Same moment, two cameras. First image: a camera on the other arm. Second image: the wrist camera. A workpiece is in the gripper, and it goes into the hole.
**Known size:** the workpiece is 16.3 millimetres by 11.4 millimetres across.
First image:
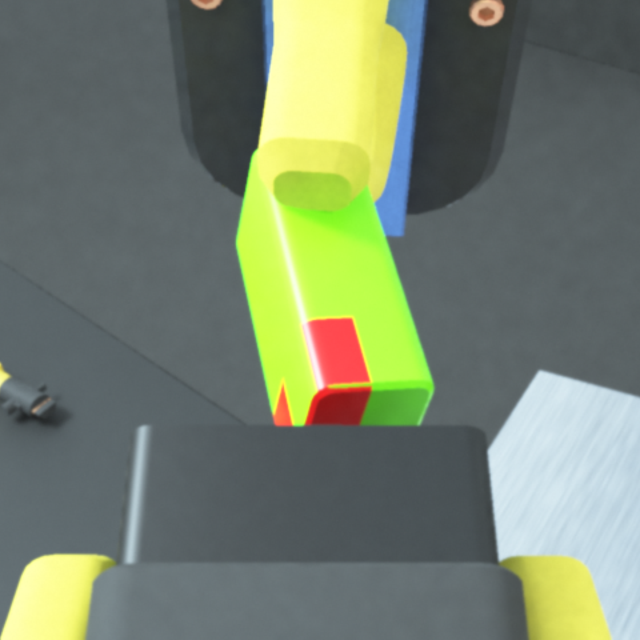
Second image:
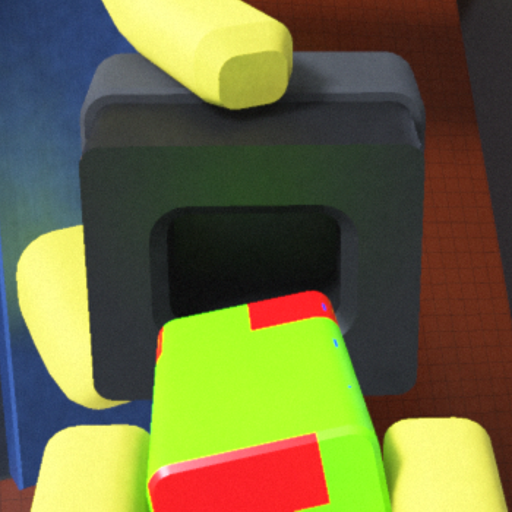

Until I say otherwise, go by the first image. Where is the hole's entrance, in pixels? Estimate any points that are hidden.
(308, 519)
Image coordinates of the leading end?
(359, 440)
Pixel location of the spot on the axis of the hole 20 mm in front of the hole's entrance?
(309, 332)
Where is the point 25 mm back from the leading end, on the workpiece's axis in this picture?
(307, 242)
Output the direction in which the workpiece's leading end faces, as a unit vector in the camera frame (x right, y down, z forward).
[0.21, 0.74, -0.64]
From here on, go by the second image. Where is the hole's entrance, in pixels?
(254, 276)
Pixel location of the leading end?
(253, 361)
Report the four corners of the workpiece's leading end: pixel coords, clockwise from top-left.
(160, 326), (323, 291), (343, 395), (183, 430)
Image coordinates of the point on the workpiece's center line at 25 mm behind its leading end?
(268, 479)
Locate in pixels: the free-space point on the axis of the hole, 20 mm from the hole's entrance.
(253, 390)
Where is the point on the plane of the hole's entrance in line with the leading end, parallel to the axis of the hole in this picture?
(254, 318)
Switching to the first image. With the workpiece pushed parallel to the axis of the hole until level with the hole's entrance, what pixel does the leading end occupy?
(361, 519)
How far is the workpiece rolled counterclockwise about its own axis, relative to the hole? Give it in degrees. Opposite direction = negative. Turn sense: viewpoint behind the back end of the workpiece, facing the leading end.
10
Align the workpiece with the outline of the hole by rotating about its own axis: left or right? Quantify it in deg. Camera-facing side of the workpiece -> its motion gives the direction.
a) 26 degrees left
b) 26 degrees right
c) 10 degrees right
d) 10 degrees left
d
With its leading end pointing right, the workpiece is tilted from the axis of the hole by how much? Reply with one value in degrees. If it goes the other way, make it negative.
11
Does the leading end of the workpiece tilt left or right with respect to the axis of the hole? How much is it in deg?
Right, 11 degrees
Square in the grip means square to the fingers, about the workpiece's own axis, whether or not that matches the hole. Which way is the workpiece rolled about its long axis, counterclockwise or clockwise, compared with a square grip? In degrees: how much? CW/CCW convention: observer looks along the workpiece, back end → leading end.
Counterclockwise, 11 degrees
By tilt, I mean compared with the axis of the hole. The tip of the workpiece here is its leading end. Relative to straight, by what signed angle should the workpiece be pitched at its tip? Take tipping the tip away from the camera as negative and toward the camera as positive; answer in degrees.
-3°
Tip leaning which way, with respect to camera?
Toward the camera.
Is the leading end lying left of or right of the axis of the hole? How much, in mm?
Right, 5 mm
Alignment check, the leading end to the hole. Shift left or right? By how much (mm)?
Left, 5 mm
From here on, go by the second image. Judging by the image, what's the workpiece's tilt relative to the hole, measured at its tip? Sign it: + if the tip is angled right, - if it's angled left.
-3°
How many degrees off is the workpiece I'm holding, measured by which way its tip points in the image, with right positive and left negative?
-3°
